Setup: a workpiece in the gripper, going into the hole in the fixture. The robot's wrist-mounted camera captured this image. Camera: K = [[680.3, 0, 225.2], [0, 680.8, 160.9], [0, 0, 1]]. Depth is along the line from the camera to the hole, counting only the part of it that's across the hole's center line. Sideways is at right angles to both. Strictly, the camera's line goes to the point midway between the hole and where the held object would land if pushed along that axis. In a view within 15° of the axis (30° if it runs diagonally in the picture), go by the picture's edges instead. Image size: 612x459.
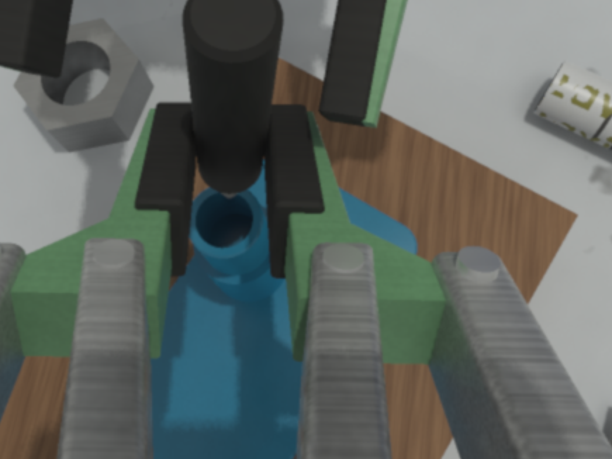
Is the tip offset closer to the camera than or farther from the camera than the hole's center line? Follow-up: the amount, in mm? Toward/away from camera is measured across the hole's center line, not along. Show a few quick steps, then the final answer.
Tip at (229, 193), hole at (224, 219)
Gap along the axis ≈ 1.9 mm
Pushed straight in, it lands at (231, 195)
Its miss has a component of 17.3 px farther from the camera
Scale that way ≈ 4.63 px/mm
Offset = 17.3 / 4.63 = 3.7 mm
So: 3.7 mm farther

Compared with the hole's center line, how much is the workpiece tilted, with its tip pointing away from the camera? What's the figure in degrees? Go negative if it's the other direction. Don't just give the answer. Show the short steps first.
Tip at (229, 193)
50 mm back along its center line: (231, 75)
If it were straight, that would be at (172, 77)
The difference has a component of 23.6 px closer to the camera
At about 6.49 px/mm, that's 23.6 / 6.49 = 3.6 mm
Its top leans asin(3.6 / 50) = 4° that way, so its tip points farther from the camera
So: 4

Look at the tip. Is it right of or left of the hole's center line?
right

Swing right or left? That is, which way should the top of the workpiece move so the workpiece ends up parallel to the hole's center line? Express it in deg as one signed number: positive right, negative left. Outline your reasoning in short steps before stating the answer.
Tip at (229, 193)
50 mm back along its center line: (231, 75)
If it were straight, that would be at (172, 77)
The difference has a component of 52.9 px right
At about 7.42 px/mm, that's 52.9 / 7.42 = 7.1 mm
Its top leans asin(7.1 / 50) = 8° that way, so its tip points left
So: -8
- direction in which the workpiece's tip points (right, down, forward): [0.00, 0.36, 0.93]
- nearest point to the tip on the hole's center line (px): (222, 216)
